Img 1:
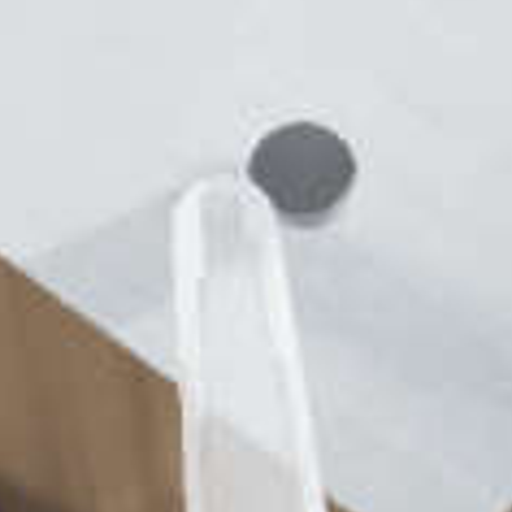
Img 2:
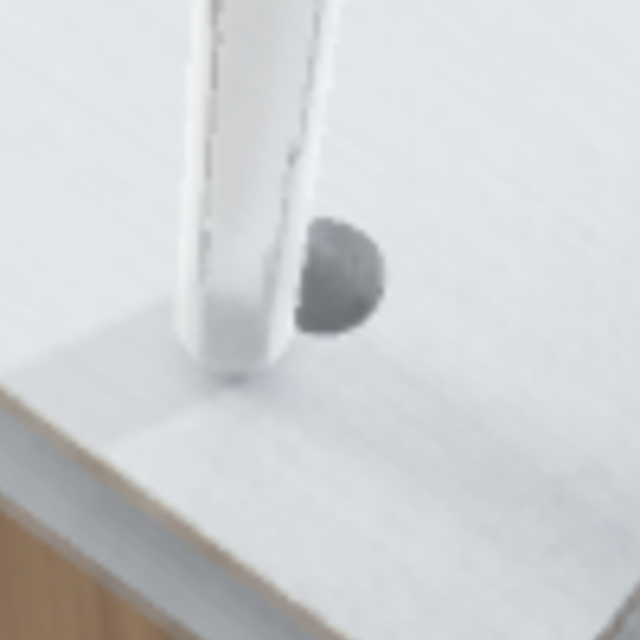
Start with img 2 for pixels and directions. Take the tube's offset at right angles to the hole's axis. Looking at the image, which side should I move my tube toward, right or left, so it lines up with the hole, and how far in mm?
Right, 7.0 mm
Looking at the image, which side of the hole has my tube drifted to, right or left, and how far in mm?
Left, 7.0 mm
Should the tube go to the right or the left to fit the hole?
It should go to the right.
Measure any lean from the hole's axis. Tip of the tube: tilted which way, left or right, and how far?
3° to the left
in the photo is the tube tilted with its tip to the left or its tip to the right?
left
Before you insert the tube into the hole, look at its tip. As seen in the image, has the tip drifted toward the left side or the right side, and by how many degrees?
The left side, 3 degrees
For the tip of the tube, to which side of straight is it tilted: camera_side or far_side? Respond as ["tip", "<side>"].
["tip", "far_side"]
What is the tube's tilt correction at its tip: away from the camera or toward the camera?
The tip needs 3° toward the camera.
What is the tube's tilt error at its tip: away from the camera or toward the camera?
The tip is off by 3° away from the camera.
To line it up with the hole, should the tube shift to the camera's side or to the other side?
the other side
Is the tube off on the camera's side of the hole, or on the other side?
the camera's side
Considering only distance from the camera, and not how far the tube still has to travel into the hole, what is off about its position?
It is too close to the camera
